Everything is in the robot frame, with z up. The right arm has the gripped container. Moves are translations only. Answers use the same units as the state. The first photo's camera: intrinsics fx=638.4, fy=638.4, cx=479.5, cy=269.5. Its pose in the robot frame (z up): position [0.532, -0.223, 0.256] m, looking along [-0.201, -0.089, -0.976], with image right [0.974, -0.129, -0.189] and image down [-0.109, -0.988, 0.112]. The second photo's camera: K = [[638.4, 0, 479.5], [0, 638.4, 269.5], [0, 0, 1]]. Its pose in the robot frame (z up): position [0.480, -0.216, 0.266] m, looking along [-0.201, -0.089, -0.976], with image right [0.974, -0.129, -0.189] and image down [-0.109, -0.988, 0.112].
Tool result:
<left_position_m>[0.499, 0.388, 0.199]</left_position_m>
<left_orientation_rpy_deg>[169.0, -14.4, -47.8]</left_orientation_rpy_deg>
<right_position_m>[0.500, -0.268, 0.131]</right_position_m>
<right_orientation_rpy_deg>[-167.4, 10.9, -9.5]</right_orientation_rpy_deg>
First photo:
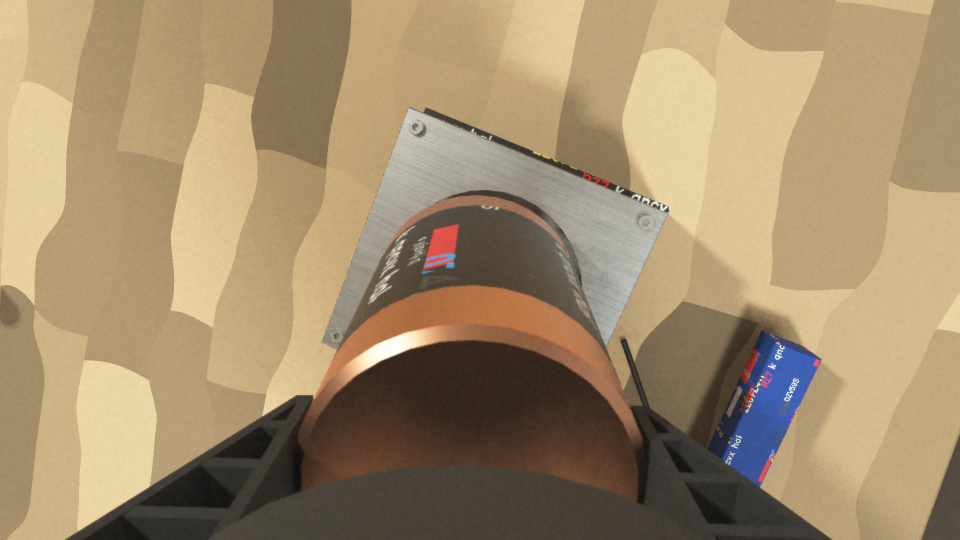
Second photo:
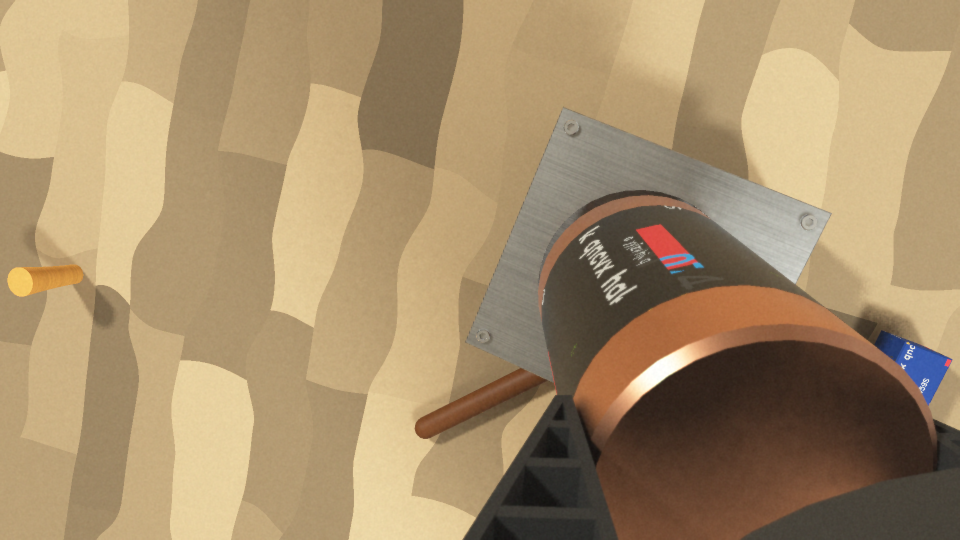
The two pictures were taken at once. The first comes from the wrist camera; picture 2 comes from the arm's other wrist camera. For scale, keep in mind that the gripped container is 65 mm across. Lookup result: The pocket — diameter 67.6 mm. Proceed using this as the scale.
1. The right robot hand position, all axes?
[0.500, -0.268, 0.131]
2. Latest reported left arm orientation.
[169.0, -14.4, -47.8]
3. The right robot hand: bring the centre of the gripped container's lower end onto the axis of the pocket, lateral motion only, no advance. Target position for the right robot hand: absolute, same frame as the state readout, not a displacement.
[0.500, -0.269, 0.131]
